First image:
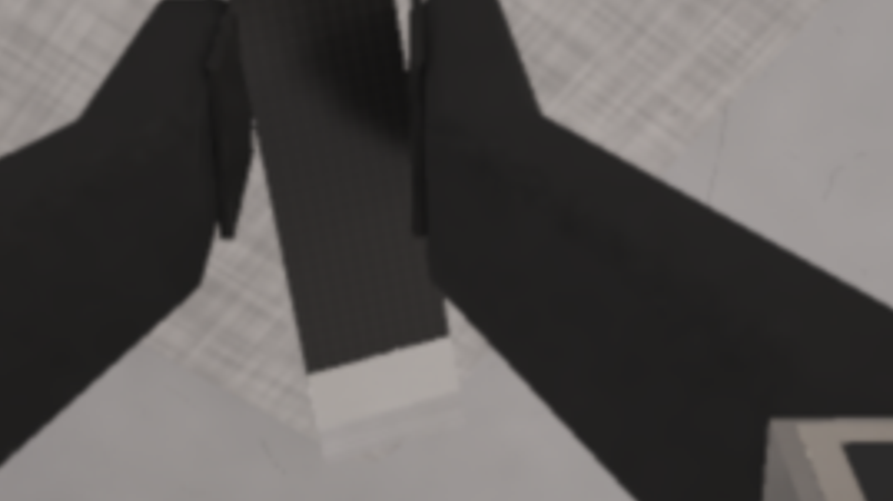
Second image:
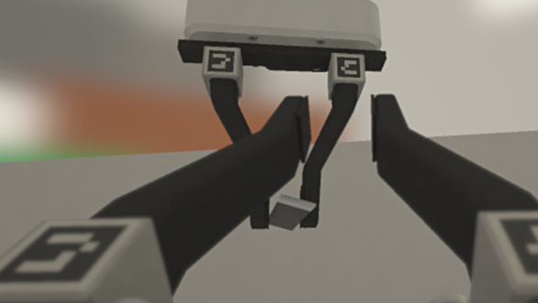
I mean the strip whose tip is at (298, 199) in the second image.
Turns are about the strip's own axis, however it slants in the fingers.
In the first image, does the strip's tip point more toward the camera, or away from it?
Away
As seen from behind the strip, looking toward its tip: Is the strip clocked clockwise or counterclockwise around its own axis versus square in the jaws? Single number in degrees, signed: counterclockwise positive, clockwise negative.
+16
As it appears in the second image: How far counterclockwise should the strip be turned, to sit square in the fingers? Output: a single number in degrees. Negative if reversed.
+16
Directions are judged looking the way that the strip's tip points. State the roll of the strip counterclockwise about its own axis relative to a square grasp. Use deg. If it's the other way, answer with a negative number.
+16
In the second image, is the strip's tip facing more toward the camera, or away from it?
Toward
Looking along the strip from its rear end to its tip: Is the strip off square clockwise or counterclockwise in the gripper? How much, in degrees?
Counterclockwise, 16°
